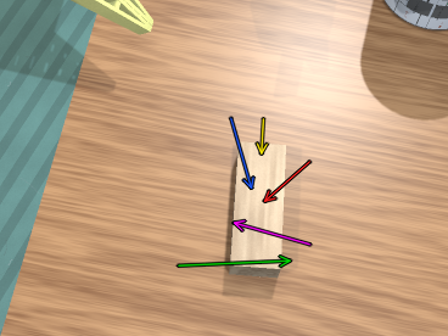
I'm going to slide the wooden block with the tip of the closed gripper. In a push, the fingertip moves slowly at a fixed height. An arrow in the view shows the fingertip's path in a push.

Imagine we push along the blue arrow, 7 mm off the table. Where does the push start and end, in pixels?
From (231, 118) to (251, 187)

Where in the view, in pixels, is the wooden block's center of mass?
(258, 208)

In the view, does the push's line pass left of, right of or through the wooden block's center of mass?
Through it

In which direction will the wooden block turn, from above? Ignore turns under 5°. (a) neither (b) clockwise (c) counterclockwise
a
